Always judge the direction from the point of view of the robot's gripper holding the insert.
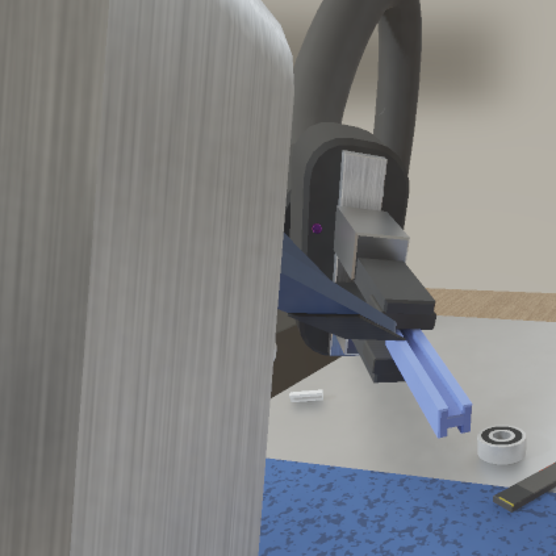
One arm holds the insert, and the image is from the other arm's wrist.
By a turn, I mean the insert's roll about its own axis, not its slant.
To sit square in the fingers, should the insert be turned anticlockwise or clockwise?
anticlockwise
